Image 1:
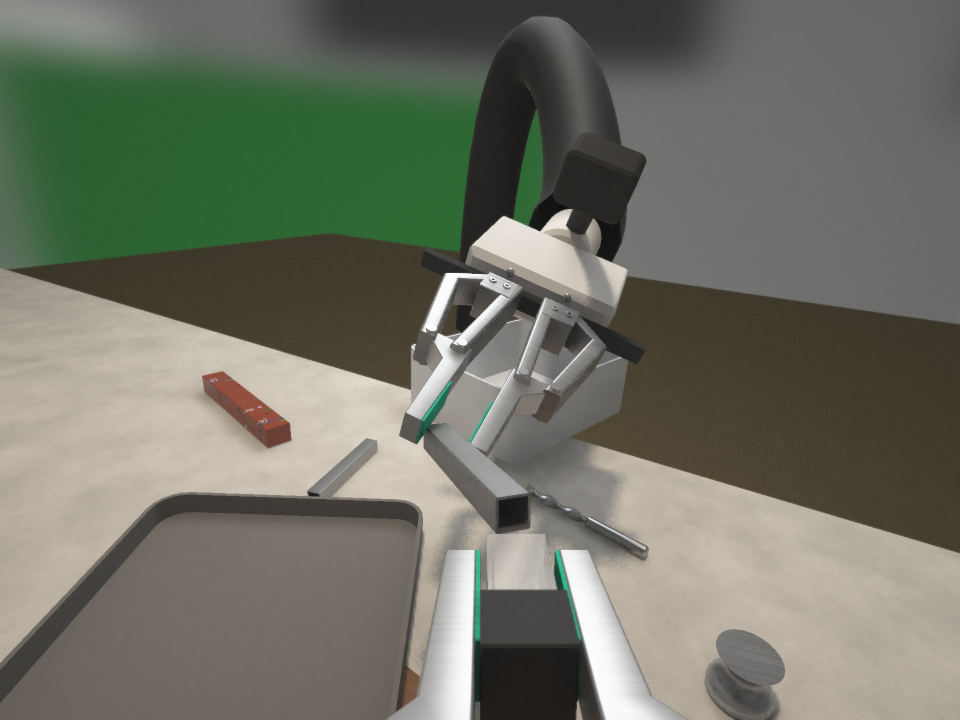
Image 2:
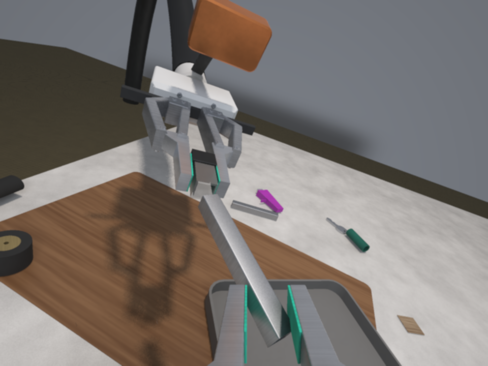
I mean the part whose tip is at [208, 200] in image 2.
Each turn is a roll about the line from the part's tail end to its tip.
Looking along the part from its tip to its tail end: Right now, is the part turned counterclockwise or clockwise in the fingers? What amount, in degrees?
27° counterclockwise

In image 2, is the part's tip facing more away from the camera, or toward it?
away

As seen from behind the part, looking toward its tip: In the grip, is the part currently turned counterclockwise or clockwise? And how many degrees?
27° clockwise
